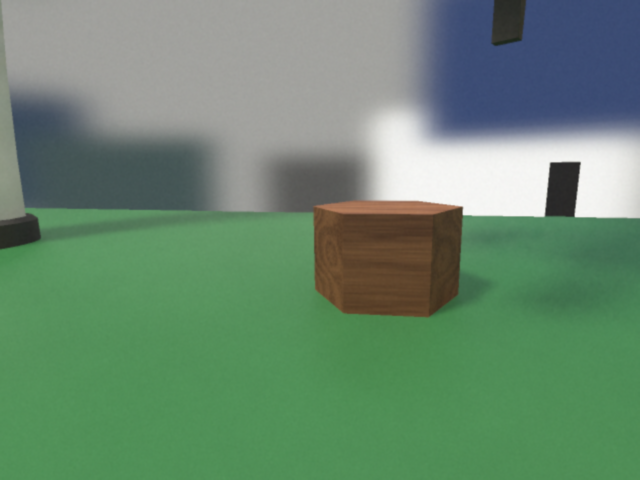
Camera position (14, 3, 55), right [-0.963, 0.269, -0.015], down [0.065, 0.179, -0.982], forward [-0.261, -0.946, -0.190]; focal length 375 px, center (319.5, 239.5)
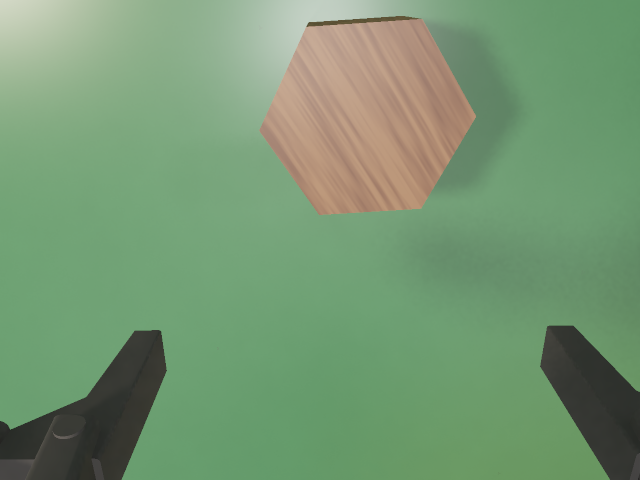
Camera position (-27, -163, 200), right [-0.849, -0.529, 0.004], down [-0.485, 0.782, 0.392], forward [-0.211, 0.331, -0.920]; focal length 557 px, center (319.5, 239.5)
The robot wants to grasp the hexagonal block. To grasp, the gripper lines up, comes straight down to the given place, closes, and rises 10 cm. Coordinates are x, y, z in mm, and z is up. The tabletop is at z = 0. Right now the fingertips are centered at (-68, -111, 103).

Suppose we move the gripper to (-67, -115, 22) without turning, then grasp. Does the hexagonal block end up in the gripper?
No.

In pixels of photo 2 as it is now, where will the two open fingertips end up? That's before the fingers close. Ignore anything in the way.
(228, 204) and (458, 201)

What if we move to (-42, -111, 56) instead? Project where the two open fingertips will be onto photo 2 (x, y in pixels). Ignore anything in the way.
(122, 209) and (406, 206)

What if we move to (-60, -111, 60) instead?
(179, 248) and (463, 245)

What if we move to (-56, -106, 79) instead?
(138, 287) and (457, 283)

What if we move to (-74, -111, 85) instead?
(208, 319) and (535, 315)

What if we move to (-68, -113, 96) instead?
(175, 327) and (535, 323)

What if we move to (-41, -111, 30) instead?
(147, 181) and (393, 178)

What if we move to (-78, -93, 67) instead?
(201, 340) and (480, 337)

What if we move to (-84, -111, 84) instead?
(243, 333) and (563, 330)
